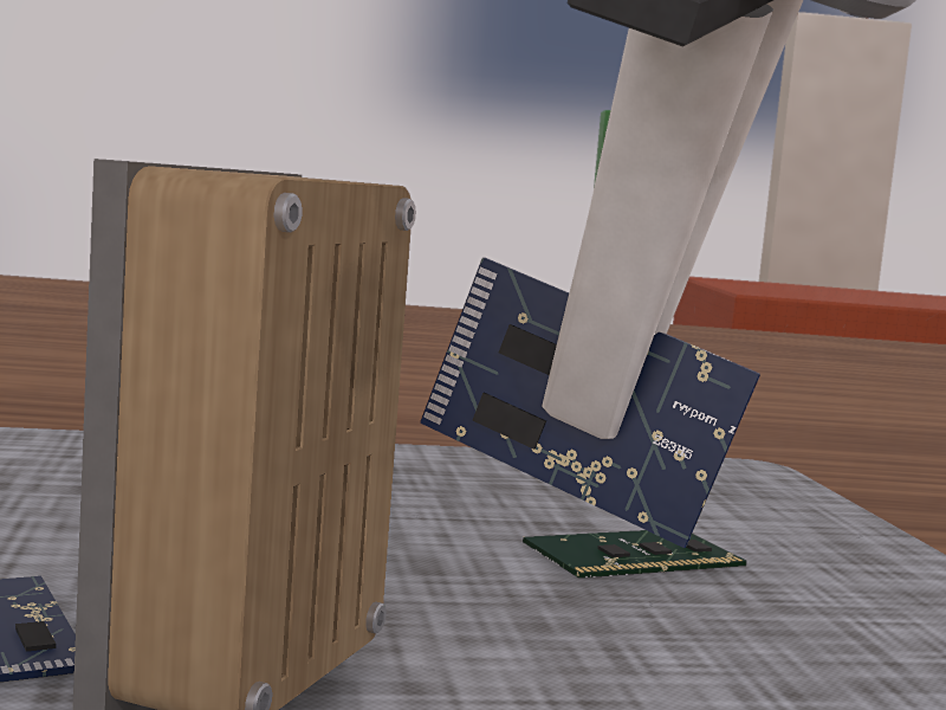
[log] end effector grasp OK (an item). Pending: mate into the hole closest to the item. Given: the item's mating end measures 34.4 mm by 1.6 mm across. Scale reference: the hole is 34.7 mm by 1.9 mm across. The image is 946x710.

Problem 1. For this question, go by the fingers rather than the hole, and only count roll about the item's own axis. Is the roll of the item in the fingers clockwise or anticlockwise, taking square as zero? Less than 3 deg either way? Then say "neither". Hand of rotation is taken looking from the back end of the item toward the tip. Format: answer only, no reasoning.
clockwise

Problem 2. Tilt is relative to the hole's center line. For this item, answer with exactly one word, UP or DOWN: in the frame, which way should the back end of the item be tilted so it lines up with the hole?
UP

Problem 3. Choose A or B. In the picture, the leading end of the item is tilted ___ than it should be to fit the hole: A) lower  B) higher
B

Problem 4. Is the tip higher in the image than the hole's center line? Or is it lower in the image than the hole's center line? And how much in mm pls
0.5 mm higher

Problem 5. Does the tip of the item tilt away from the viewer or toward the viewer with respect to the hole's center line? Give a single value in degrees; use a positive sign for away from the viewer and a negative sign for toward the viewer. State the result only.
-3

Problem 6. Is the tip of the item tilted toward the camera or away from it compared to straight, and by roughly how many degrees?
Toward the camera, 3°

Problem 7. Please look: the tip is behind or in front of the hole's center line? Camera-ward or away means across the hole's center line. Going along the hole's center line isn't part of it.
behind

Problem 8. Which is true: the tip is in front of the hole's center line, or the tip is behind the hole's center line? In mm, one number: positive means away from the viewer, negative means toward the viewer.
+3.2

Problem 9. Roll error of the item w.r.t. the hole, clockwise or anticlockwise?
clockwise

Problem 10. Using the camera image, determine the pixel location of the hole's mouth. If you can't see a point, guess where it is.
(378, 333)

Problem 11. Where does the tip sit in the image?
(451, 340)

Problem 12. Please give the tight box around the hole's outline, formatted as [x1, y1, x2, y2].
[369, 243, 386, 422]

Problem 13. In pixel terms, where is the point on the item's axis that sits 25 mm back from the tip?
(568, 393)

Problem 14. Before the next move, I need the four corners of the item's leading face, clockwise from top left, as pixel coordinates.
(481, 257), (484, 257), (422, 421), (419, 422)

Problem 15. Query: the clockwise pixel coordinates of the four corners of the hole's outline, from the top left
(382, 243), (386, 243), (374, 421), (369, 422)

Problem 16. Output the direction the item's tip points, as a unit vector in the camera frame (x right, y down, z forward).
[-0.88, -0.39, 0.28]

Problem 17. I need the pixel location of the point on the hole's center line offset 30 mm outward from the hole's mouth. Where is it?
(525, 352)

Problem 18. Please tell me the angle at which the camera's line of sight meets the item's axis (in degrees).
73

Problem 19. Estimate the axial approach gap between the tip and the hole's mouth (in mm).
14.0

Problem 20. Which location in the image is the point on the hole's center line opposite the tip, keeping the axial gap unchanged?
(445, 342)

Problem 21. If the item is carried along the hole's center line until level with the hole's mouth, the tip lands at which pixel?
(385, 332)
